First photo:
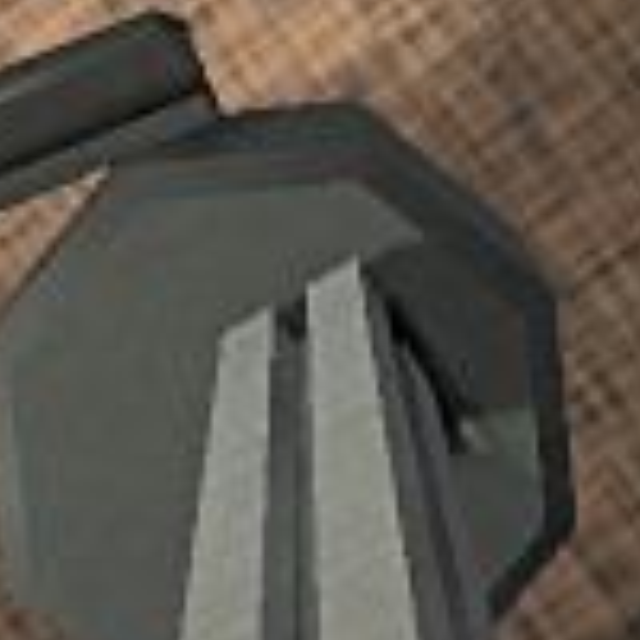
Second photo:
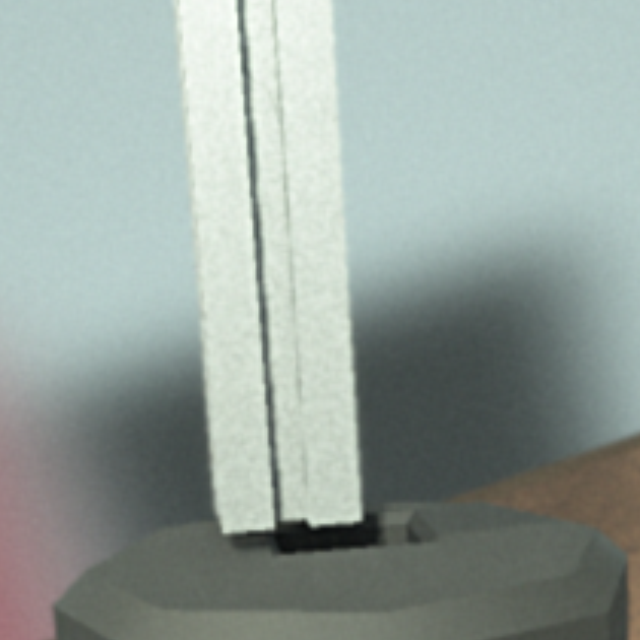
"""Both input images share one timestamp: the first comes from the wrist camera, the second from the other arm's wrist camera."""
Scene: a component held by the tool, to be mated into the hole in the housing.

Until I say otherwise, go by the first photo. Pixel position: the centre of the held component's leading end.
(328, 362)

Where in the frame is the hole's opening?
(361, 418)

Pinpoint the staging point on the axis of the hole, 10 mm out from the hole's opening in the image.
(365, 448)

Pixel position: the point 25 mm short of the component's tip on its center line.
(333, 436)

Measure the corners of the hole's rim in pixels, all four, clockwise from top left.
(250, 386), (394, 308), (472, 450), (329, 526)

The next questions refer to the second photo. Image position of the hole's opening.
(347, 531)

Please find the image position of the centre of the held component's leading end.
(285, 514)

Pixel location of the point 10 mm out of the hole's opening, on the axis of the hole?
(339, 400)

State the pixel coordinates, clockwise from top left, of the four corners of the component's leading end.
(215, 508), (342, 497), (361, 521), (223, 533)

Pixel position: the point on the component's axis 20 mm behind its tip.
(266, 241)

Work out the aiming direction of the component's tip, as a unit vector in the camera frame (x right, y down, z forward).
[0.05, 0.97, 0.24]

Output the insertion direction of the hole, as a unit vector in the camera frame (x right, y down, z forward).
[0.05, 0.97, 0.24]

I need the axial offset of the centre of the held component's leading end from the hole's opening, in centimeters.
0.17

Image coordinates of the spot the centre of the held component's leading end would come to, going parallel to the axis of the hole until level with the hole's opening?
(287, 536)

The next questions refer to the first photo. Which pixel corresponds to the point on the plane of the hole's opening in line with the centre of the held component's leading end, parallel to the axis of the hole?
(327, 358)

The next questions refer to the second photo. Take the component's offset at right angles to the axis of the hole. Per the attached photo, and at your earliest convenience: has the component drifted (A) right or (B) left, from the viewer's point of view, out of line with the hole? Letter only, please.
B

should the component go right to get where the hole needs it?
yes
